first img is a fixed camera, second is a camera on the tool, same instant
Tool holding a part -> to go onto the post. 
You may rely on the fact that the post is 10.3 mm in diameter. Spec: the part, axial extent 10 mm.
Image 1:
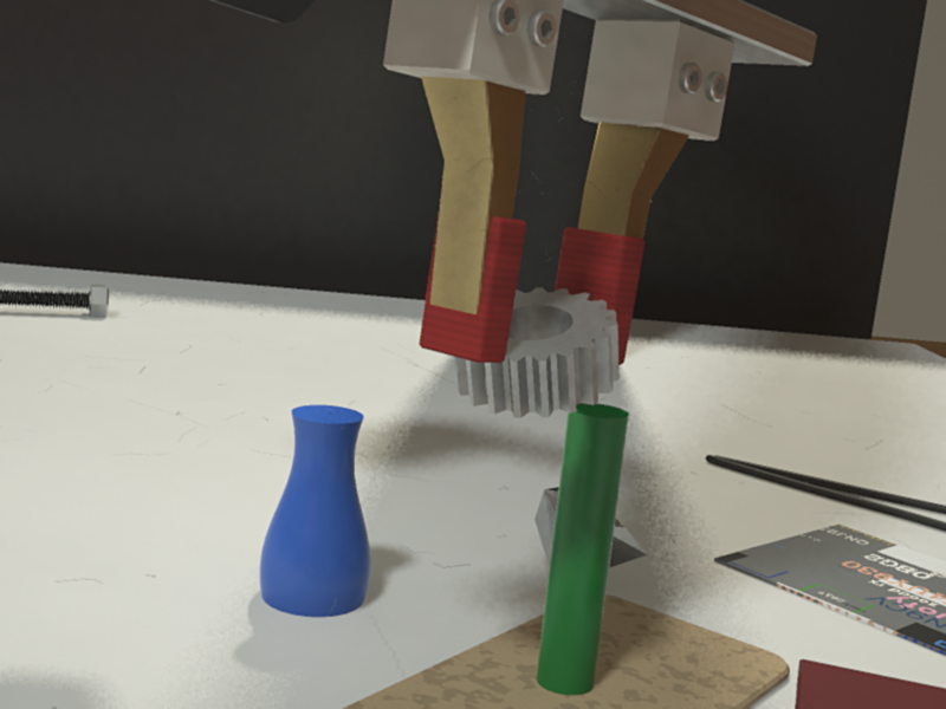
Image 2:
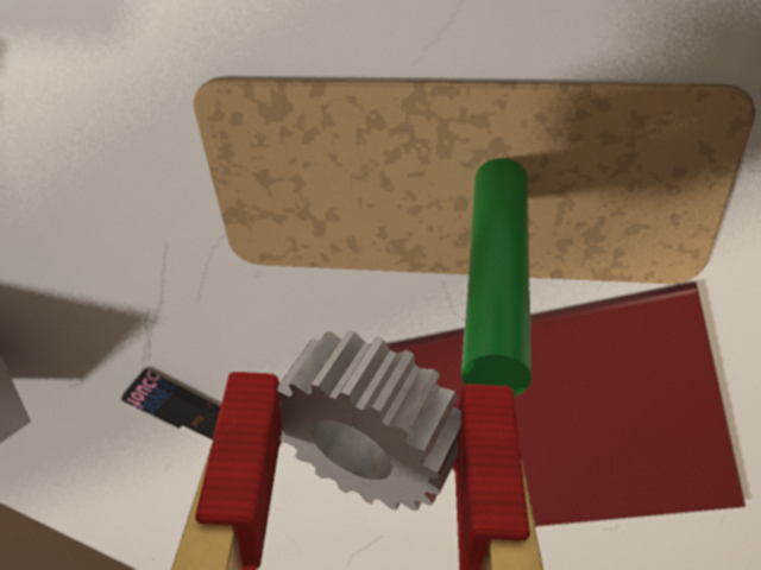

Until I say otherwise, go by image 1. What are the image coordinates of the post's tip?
(598, 410)

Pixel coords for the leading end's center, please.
(537, 376)

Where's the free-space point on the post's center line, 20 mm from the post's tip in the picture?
(613, 294)

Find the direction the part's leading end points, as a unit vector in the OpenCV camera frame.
[0.08, 0.88, 0.46]

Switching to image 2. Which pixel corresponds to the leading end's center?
(382, 396)

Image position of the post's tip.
(496, 377)

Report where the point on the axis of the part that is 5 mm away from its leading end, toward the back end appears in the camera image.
(366, 423)

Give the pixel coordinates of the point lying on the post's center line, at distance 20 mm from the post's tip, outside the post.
(493, 498)

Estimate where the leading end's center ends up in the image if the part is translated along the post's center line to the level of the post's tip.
(388, 358)

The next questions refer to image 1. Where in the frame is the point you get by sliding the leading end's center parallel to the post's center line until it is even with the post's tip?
(532, 419)

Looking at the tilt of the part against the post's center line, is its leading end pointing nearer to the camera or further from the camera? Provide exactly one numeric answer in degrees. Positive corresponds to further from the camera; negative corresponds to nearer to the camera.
17

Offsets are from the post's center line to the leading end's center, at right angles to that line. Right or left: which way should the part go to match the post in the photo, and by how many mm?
Right, 10.7 mm

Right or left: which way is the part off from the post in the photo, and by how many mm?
Left, 10.7 mm

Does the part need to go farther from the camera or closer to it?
Farther from the camera, by 12.2 mm.

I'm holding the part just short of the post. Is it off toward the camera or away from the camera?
It's off toward the camera.

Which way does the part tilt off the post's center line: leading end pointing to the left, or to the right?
Right

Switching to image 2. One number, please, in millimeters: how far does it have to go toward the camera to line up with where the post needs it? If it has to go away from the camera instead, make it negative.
-1.9 mm

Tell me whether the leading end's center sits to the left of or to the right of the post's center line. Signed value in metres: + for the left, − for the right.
0.0161

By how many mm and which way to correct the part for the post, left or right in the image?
16.1 mm right
